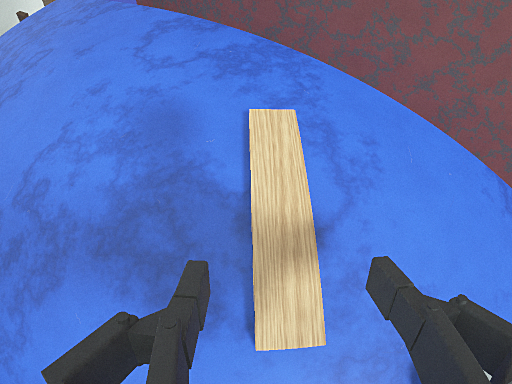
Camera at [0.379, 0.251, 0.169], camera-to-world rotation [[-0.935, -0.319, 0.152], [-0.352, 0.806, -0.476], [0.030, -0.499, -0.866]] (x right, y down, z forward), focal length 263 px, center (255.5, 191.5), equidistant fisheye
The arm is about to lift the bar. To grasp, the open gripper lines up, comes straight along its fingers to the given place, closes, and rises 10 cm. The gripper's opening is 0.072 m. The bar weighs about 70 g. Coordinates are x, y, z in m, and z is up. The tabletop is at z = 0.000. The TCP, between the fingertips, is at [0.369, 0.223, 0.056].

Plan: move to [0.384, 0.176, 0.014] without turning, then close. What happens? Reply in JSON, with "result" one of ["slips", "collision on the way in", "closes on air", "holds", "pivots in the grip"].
{"result": "holds"}

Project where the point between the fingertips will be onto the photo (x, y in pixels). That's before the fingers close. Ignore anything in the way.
[282, 215]

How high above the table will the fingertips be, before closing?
0.014 m
